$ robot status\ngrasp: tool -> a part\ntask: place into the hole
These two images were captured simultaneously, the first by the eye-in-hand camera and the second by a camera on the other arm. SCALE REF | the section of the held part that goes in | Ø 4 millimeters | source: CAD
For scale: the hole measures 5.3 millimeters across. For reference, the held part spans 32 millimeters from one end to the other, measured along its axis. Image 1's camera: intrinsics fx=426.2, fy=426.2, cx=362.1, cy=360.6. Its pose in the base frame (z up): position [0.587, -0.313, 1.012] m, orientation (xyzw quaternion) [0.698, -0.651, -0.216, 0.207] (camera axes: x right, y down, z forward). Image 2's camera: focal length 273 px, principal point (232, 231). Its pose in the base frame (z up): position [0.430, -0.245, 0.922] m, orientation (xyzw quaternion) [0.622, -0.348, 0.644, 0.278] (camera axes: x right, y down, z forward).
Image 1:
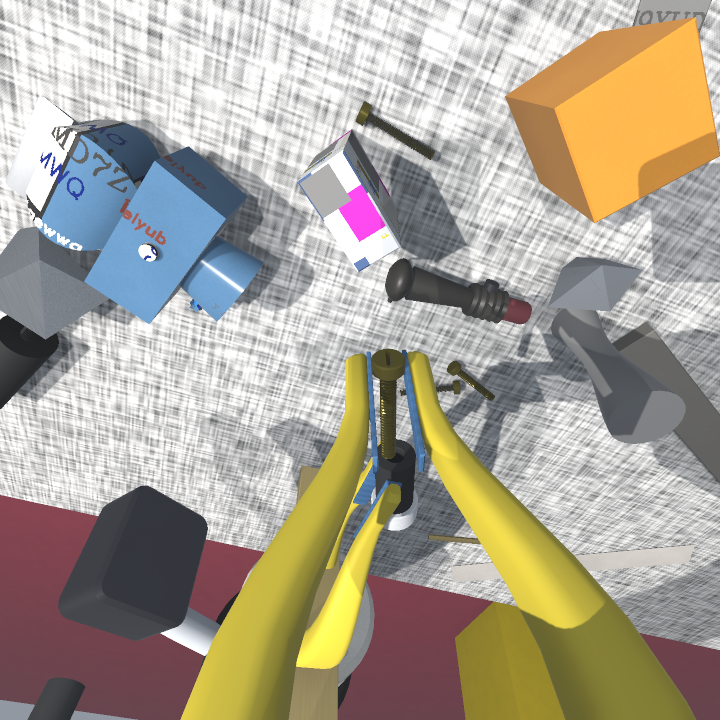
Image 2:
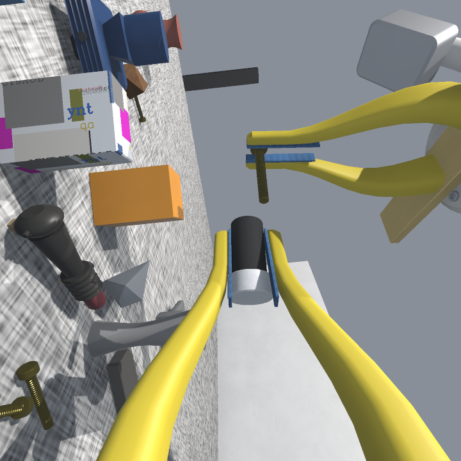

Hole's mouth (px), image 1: (395, 454)
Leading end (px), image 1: (388, 453)
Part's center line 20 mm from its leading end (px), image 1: (388, 398)
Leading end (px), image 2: (264, 201)
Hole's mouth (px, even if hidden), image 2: (246, 224)
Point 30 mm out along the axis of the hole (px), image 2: (243, 167)
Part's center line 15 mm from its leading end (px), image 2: (261, 172)
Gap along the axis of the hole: 9.2 mm
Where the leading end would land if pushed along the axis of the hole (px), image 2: (266, 220)
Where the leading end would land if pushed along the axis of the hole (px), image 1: (388, 475)

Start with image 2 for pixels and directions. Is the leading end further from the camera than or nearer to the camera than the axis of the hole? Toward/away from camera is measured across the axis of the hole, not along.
Nearer

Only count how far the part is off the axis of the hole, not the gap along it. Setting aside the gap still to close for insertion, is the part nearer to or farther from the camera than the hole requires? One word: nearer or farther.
nearer
